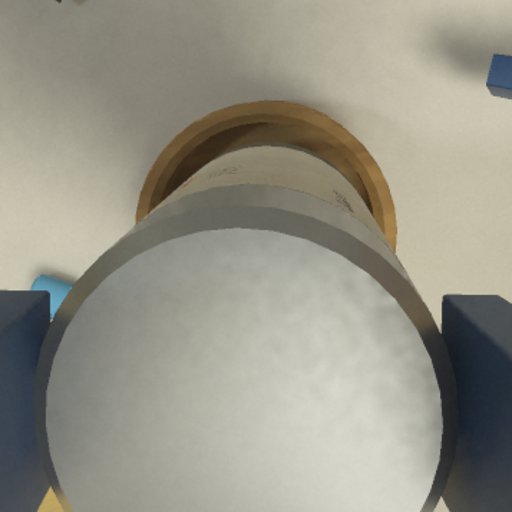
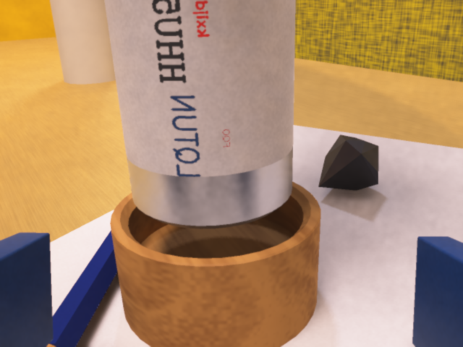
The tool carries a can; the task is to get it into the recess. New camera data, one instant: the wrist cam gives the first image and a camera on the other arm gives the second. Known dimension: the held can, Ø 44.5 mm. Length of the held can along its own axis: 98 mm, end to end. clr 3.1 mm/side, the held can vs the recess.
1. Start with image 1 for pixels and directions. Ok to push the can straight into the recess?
Yes. It's lined up and straight, so guide it straight in.

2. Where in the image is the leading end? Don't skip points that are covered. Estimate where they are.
[269, 241]

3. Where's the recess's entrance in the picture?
[264, 233]

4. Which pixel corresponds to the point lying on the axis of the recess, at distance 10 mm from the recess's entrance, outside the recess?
[262, 241]

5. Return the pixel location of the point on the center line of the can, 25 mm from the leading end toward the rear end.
[265, 266]

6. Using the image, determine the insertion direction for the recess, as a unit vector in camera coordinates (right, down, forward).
[0.08, -0.12, 0.99]

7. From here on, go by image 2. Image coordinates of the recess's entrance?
[215, 206]

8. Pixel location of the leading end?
[212, 193]

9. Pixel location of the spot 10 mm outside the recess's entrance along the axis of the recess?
[214, 174]

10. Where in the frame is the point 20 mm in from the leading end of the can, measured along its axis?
[208, 125]

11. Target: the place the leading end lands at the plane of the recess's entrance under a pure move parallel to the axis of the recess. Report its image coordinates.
[213, 209]

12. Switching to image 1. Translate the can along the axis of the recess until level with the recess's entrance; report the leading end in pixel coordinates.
[270, 237]

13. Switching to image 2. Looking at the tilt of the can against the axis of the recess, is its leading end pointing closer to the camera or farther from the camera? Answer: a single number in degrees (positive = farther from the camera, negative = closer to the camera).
1
